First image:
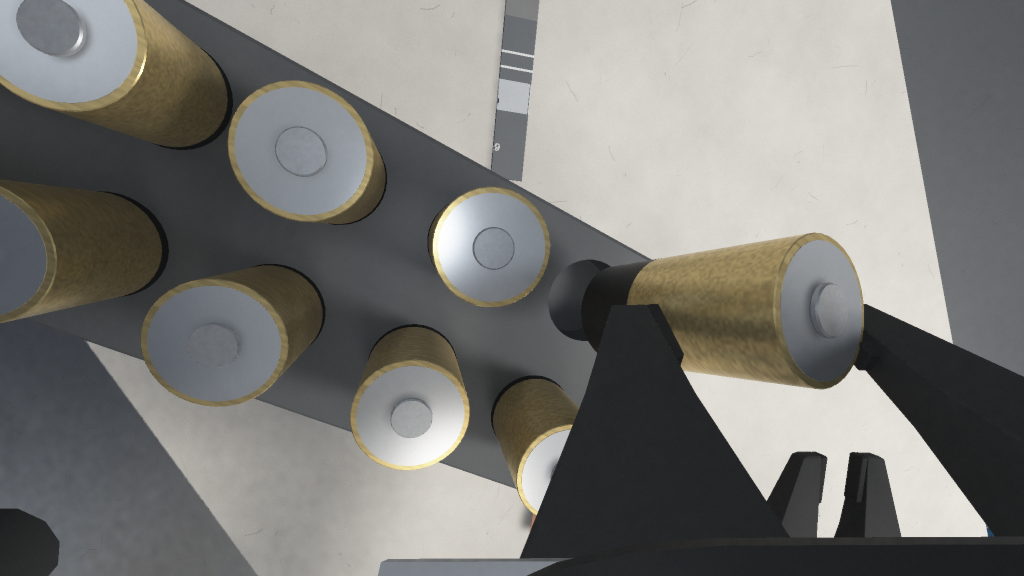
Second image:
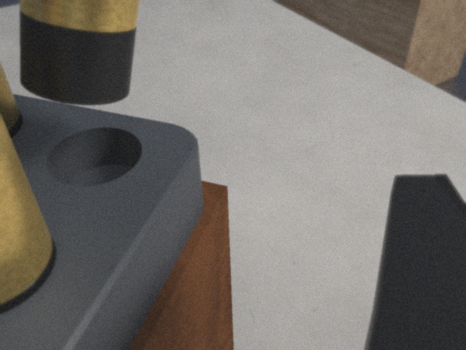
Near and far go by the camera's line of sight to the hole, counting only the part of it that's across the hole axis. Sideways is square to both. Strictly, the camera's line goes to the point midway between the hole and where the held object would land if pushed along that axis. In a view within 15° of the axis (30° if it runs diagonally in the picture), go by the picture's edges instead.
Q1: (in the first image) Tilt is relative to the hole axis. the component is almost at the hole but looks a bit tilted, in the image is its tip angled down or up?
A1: its tip is angled down.
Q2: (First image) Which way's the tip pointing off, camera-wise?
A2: Toward the camera.
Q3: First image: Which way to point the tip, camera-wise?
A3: Away from the camera.
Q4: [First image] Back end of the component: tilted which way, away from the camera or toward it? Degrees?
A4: Away from the camera, 9°
